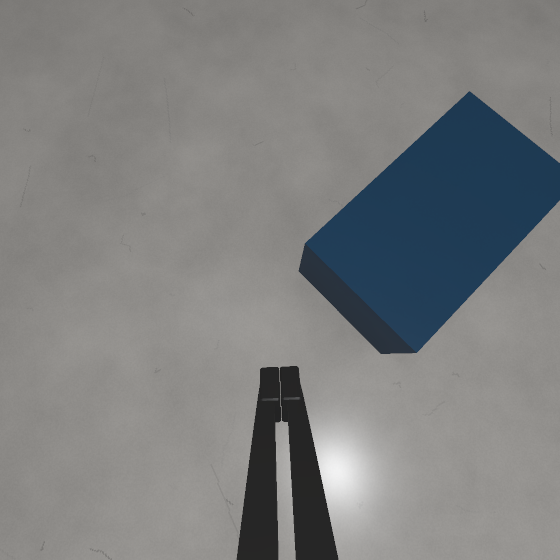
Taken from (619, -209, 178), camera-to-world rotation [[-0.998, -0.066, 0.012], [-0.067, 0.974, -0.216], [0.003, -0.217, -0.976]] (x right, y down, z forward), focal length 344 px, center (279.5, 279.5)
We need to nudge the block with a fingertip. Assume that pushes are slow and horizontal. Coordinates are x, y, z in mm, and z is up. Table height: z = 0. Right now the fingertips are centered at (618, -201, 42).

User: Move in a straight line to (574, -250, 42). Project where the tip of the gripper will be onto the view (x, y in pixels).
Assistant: (395, 260)

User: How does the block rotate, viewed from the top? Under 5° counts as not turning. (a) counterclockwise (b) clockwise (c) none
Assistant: c

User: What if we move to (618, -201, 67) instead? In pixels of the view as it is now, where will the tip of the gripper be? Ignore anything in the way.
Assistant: (280, 382)

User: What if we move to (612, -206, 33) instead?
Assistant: (294, 365)

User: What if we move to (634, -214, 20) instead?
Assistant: (245, 343)

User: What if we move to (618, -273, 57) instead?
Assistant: (292, 186)

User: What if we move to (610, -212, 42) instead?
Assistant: (302, 349)

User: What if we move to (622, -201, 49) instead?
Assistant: (268, 378)

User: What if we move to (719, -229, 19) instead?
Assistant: (66, 296)
